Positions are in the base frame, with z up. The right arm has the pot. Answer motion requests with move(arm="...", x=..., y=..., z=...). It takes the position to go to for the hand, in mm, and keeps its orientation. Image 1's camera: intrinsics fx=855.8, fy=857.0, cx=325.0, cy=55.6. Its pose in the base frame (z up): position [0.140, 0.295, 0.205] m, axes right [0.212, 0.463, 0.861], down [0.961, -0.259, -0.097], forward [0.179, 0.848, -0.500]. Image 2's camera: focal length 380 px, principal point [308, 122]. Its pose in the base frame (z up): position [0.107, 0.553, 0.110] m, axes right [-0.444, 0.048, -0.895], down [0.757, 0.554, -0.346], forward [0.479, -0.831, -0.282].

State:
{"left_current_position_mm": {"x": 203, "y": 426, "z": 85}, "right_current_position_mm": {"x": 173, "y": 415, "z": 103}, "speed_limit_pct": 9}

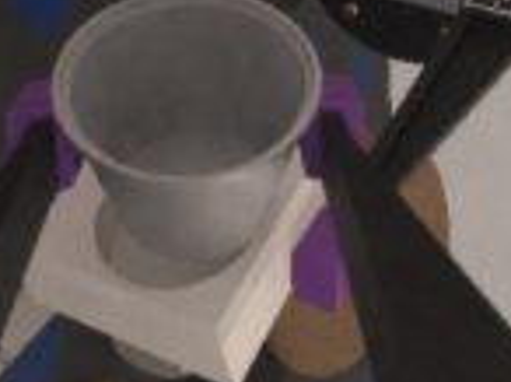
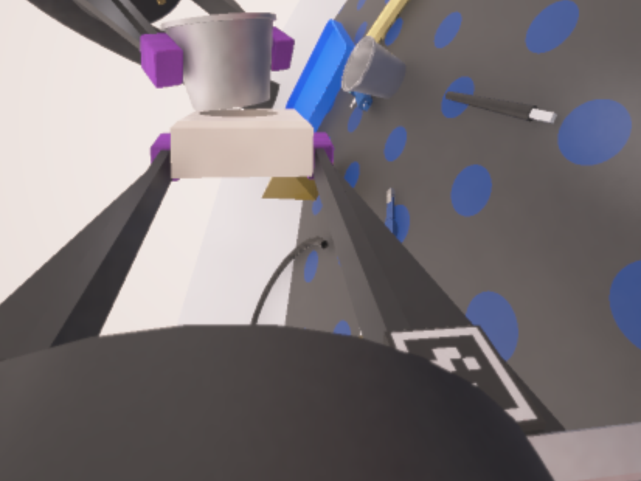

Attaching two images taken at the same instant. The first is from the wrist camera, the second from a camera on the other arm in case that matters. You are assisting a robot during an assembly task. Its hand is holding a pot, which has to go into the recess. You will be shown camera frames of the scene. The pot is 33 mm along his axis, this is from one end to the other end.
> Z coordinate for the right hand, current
103 mm
